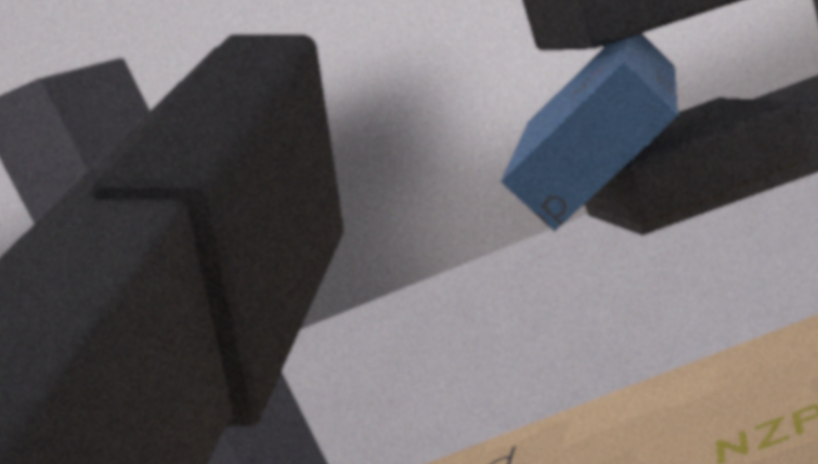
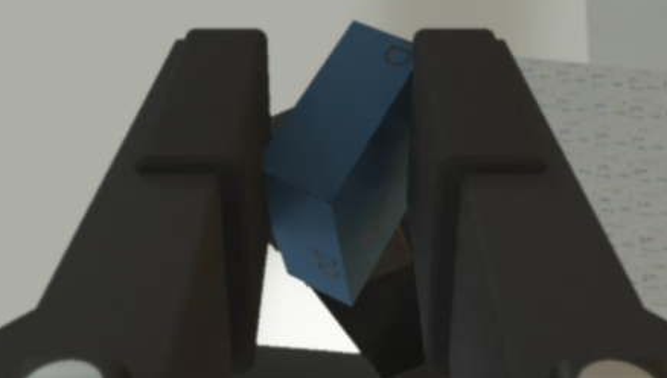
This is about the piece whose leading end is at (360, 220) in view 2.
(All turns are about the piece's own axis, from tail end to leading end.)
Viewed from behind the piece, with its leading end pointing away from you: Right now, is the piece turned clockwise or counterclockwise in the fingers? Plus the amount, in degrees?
clockwise, 29°
